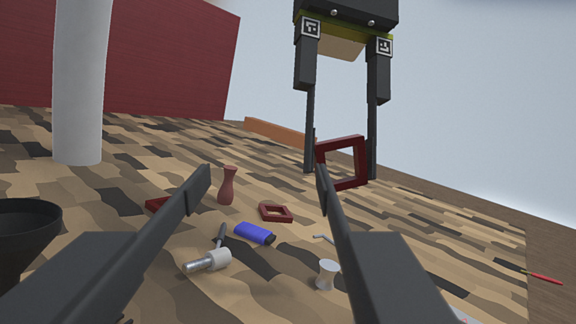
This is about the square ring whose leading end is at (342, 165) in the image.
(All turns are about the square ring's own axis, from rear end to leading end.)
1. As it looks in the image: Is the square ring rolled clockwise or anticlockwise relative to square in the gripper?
Anticlockwise
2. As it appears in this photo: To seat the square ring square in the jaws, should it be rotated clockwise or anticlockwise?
Clockwise
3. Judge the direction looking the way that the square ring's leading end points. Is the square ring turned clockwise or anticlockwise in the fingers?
Clockwise
